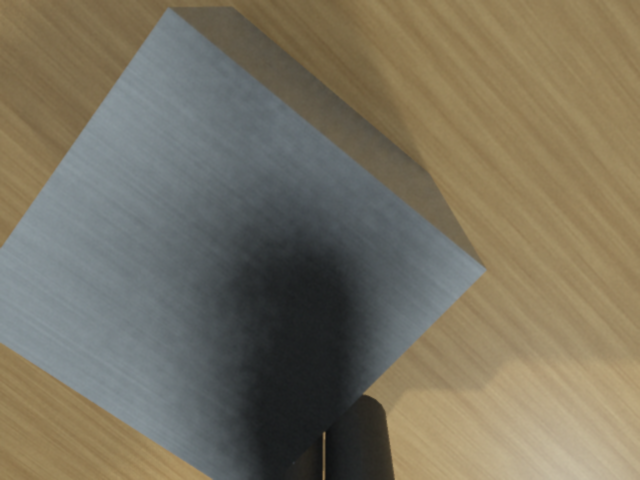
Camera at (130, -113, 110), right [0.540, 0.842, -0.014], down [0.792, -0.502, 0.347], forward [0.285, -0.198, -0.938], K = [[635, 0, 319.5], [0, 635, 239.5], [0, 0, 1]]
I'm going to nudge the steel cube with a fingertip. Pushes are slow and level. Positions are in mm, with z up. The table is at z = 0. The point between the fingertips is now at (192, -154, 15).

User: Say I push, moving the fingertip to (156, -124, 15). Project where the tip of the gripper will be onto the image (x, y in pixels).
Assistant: (363, 192)

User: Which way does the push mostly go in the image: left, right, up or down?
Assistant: up

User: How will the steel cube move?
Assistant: It slides, and turns counterclockwise by about 30° (seen from above).

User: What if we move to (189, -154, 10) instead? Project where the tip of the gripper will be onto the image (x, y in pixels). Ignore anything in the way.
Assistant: (315, 417)

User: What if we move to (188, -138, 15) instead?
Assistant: (388, 388)
